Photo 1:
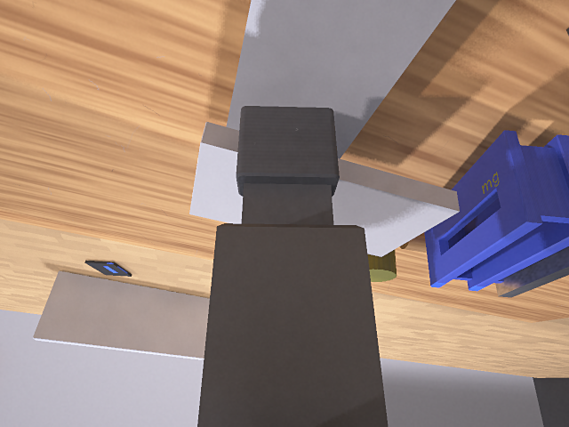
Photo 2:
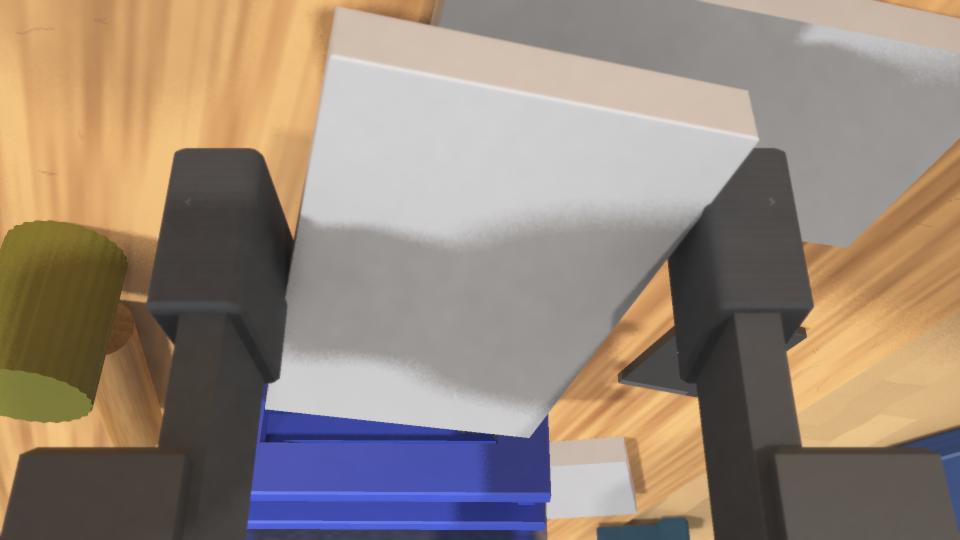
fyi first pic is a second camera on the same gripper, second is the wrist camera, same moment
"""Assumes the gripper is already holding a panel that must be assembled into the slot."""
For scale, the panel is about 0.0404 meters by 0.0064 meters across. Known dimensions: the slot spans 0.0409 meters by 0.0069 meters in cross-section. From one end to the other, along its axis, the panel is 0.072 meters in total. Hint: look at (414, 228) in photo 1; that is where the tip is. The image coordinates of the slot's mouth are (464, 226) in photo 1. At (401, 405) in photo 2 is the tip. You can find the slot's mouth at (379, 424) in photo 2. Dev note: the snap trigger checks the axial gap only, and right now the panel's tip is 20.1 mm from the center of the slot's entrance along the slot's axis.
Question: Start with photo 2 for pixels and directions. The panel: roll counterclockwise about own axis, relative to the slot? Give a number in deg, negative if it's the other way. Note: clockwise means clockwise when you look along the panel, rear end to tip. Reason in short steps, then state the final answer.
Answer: Across its tip, its midline runs from (267, 389) to (528, 419)
Matched to the slot, that would run from (267, 389) to (528, 420)
So it's rolled about 0°
=> 0

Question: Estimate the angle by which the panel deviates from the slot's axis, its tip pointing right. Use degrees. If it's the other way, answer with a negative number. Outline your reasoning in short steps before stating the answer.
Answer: Tip at (401, 405)
50 mm back along its center line: (490, 212)
If it were straight, that would be at (369, 211)
The difference has a component of 119.4 px right
At about 9.19 px/mm, that's 119.4 / 9.19 = 13.0 mm
Its rear end leans asin(13.0 / 50) = 15° that way, so its tip points left
=> -15

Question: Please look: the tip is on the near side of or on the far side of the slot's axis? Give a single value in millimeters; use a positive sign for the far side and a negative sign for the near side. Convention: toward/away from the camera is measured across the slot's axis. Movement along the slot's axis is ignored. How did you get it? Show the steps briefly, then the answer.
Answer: Photo 2: tip at (401, 405), slot at (379, 424)
Photo 1: tip at (414, 228), slot at (464, 226)
Let g be the gap along the axis, d the offset away from photo 2's camera, and s the offset to the right in photo 2
s ≈ 4.1 mm
In photo 2 it looks 2.0 mm out along the axis: 0.4 g + 0.91 d - 0.03 s = 2.0
In photo 1 it looks 14.6 mm out along the axis: 0.89 g + 0.3 d - 0.34 s = 14.6
Solving: g = 20.2 mm, d = -6.5 mm
=> -6.5

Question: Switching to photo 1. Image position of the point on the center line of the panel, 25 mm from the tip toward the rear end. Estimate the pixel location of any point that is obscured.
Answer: (345, 211)

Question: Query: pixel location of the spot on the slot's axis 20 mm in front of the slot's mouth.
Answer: (407, 221)

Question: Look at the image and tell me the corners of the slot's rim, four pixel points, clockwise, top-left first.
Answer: (438, 239), (496, 187), (500, 207), (440, 255)

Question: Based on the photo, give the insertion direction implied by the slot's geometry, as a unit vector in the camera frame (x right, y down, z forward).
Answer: [1.00, 0.09, -0.01]

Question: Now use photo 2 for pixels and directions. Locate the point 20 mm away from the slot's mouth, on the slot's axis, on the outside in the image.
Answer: (368, 373)

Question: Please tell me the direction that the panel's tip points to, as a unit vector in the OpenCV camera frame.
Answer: [-0.26, 0.54, 0.80]

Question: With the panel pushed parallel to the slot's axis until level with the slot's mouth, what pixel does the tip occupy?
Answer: (410, 454)

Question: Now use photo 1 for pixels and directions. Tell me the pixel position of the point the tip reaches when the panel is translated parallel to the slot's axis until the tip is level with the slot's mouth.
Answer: (475, 234)

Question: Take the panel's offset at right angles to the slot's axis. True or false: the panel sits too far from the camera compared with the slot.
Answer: False
